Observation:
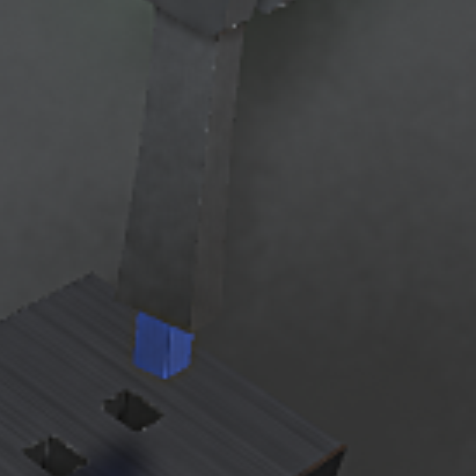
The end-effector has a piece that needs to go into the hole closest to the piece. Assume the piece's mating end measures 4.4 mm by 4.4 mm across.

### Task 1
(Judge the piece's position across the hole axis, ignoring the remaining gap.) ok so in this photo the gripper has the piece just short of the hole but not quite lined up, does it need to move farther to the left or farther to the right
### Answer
farther to the left
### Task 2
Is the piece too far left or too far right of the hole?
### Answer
right
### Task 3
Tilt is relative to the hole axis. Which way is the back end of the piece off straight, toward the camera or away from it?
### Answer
Away from the camera, by 5°.
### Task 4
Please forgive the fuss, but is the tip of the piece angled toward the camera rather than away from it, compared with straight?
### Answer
Yes
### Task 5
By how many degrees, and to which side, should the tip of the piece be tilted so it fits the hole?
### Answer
10° to the left
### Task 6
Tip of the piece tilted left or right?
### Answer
Right
